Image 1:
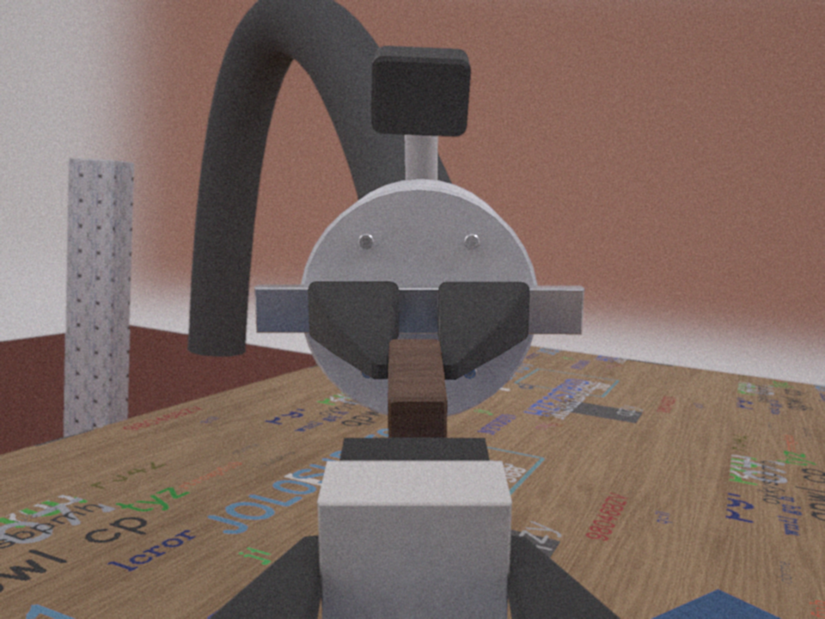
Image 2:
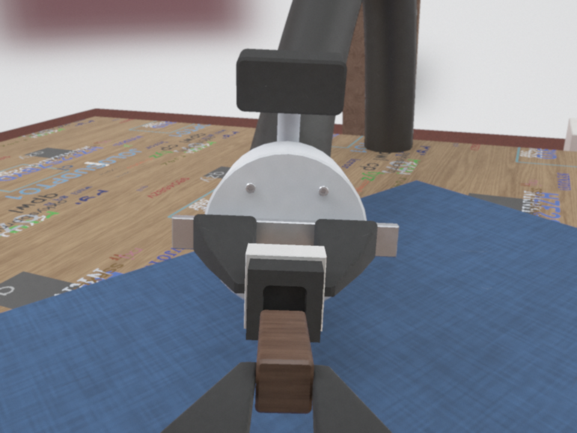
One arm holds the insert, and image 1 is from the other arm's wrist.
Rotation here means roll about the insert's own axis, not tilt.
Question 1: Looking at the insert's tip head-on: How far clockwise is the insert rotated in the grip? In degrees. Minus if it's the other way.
+0.2
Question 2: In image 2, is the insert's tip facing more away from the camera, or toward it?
away
